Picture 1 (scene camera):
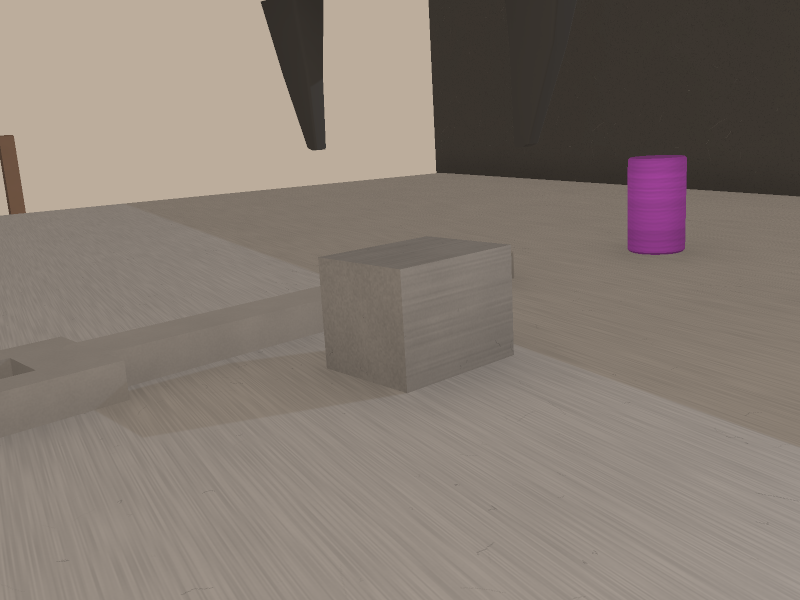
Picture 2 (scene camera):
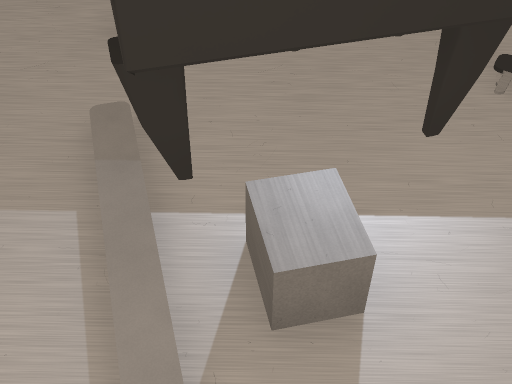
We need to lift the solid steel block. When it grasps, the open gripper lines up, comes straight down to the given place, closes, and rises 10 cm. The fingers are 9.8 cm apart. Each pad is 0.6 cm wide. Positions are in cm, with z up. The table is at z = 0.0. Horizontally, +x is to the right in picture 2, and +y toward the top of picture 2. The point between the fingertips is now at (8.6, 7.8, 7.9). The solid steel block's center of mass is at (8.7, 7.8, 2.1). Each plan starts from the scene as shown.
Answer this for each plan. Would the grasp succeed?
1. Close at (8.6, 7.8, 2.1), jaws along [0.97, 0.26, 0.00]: Yes.
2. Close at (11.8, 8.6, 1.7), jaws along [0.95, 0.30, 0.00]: No.
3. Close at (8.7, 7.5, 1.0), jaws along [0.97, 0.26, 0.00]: Yes.
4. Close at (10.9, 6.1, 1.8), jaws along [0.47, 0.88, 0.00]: No.
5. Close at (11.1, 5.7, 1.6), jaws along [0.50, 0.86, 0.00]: No.
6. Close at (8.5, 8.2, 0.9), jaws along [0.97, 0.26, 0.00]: Yes.
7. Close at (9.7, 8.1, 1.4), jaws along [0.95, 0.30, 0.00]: Yes.
